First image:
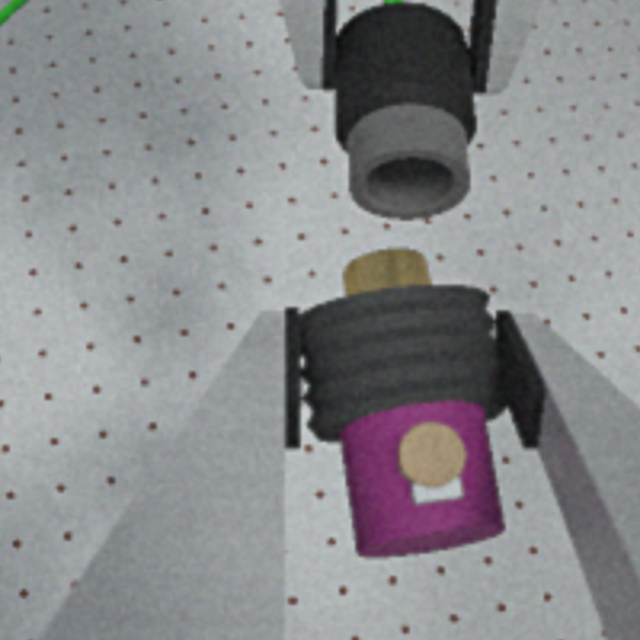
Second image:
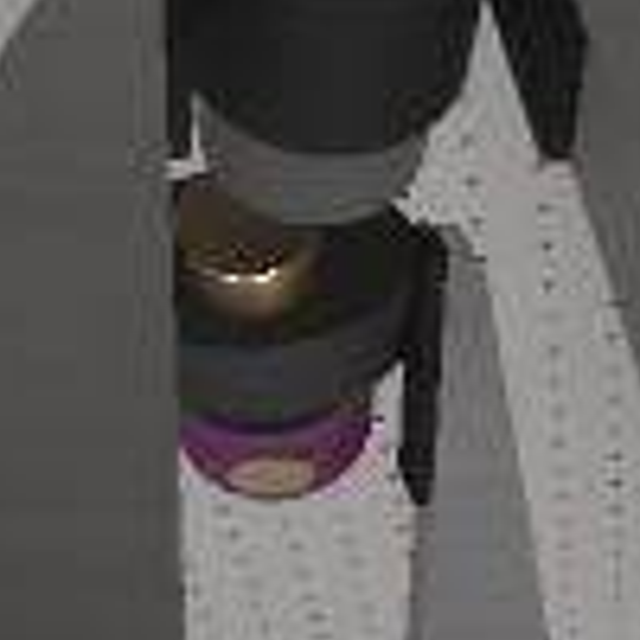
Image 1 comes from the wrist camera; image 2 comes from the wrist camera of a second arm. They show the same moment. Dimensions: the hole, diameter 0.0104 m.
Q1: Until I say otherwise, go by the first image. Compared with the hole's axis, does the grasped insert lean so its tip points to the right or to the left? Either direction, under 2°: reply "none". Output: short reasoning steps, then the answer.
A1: Tip at [384, 265]
30 mm back along its center line: [428, 526]
If it were straight, that would be at [394, 521]
The difference has a component of 34.2 px to the right
At about 9.68 px/mm, that's 34.2 / 9.68 = 3.5 mm
Its back end leans asin(3.5 / 30) = 7° that way, so its tip points to the left
Answer: Left
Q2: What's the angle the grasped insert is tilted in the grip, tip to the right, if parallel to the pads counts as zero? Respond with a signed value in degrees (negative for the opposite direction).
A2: -8
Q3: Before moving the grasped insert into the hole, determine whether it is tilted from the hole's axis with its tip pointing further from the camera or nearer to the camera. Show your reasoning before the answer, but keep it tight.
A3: If it were straight, the grasped insert would be seen about 59° from end-on
It's seen about 67° from end-on
Its back end leans 67 - 59 = 8° further from the camera, so its tip points nearer to the camera
Answer: Nearer
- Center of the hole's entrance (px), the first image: [410, 186]
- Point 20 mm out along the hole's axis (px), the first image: [419, 337]
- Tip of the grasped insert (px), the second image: [247, 215]
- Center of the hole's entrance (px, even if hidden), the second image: [312, 131]
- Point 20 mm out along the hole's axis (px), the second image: [287, 311]
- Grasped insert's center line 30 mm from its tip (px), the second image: [272, 399]
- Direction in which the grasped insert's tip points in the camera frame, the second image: [-0.11, -0.60, -0.79]
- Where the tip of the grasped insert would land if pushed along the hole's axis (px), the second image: [258, 117]
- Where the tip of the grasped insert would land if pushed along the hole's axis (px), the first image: [380, 191]
